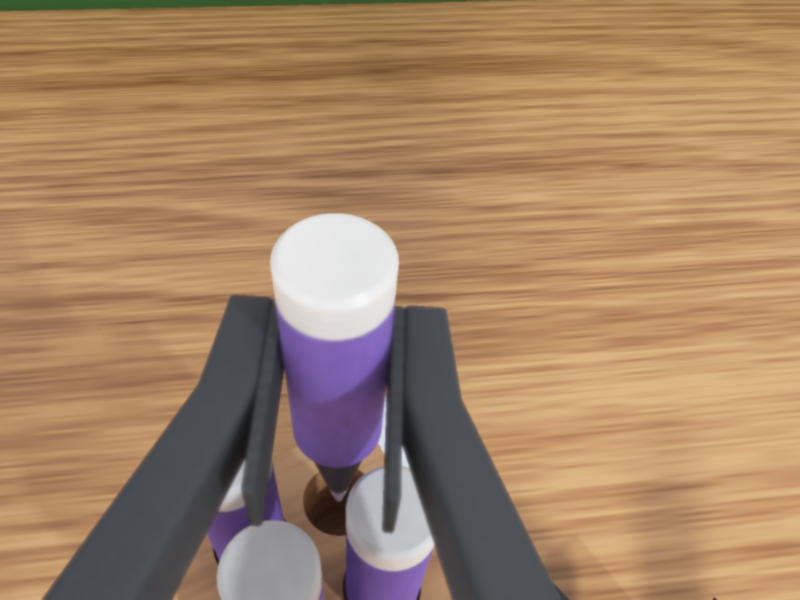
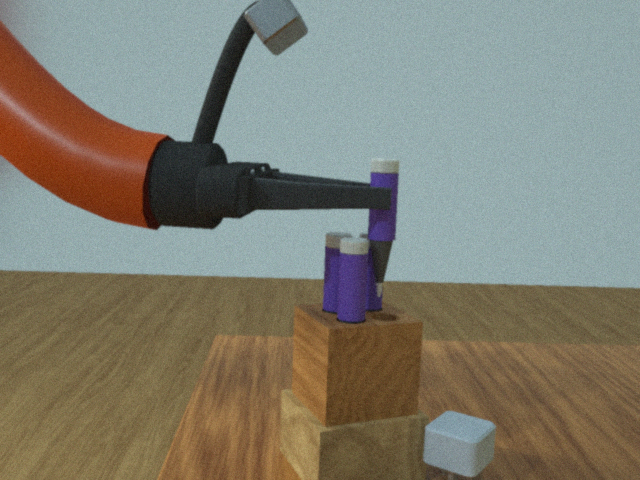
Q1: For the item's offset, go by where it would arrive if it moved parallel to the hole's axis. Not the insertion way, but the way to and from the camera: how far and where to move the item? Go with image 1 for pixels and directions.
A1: 5.2 mm farther from the camera
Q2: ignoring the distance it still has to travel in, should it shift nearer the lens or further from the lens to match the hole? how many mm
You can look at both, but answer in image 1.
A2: further from the lens, 5.2 mm
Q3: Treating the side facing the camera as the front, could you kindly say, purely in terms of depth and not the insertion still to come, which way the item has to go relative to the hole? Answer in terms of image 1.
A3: Toward the back
